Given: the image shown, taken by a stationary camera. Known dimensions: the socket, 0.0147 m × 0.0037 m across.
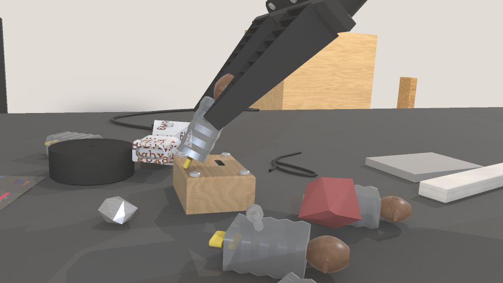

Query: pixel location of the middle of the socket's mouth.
(219, 162)

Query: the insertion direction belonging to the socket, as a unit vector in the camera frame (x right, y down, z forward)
[-0.05, 0.98, 0.20]

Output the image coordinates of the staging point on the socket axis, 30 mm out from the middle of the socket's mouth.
(221, 117)

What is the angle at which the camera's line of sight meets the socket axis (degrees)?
76°

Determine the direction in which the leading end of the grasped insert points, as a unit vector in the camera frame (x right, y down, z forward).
[-0.47, 0.88, 0.09]

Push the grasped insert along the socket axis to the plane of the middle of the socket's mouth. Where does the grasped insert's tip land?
(186, 170)

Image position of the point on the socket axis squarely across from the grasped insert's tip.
(219, 158)

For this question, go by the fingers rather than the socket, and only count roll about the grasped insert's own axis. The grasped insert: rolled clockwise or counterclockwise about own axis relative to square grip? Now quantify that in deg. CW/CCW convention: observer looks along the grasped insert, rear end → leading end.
Clockwise, 18°

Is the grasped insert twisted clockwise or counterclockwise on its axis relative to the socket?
Clockwise

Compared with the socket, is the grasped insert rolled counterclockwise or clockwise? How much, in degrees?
Clockwise, 20°

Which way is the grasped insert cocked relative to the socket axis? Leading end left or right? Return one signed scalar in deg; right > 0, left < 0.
-26

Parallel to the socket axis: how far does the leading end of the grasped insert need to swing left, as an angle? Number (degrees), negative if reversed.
-26

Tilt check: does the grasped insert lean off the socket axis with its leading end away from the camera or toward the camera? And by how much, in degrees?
Toward, 3°

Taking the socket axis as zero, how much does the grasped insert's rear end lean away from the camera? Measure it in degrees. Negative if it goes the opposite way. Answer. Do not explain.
+3

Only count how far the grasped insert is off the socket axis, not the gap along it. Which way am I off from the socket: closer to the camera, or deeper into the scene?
Closer to the camera.
